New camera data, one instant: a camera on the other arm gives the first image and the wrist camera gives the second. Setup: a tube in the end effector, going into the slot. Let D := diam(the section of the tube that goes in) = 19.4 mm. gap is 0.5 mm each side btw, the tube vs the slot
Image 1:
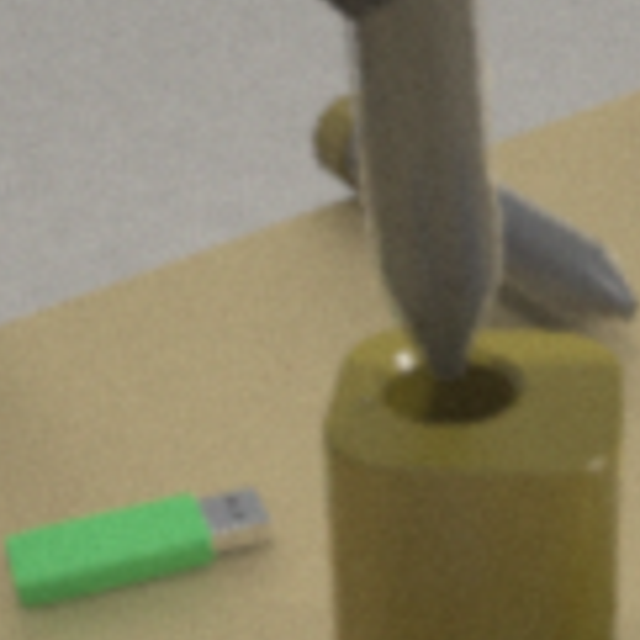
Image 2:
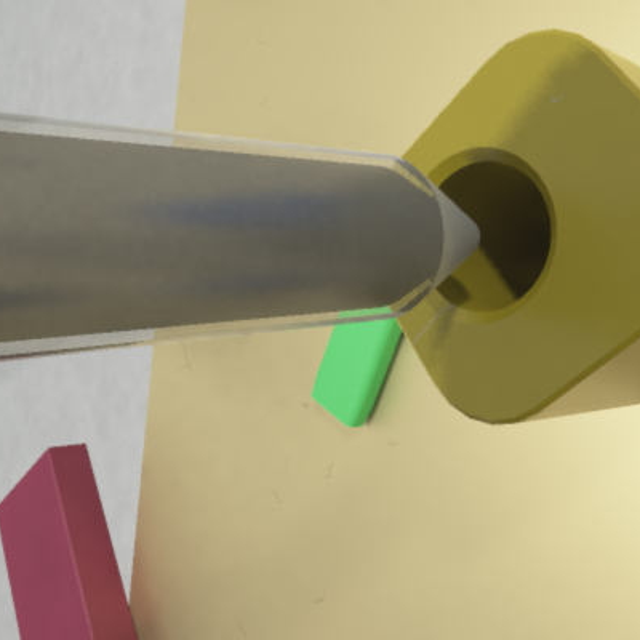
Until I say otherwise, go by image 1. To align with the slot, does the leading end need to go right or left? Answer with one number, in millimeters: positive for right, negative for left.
0.3
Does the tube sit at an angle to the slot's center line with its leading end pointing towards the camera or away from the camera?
away
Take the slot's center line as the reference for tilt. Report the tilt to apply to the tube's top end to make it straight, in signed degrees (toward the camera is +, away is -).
-3°
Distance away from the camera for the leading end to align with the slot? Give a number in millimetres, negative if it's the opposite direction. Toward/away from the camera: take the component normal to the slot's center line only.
0.2
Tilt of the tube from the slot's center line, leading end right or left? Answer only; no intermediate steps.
right
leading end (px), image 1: (447, 372)
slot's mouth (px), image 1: (449, 384)
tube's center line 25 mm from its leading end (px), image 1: (433, 230)
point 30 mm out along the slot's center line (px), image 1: (446, 208)
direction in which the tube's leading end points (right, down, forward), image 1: [0.06, 0.86, 0.50]
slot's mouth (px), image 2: (473, 235)
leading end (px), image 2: (464, 236)
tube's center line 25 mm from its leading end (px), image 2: (330, 236)
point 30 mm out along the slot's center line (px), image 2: (314, 212)
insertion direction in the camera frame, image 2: [0.73, 0.08, 0.67]
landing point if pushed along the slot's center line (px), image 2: (473, 238)
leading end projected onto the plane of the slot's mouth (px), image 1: (447, 385)
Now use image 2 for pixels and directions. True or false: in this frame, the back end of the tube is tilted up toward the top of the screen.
False
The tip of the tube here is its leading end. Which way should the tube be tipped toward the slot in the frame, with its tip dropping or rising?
dropping
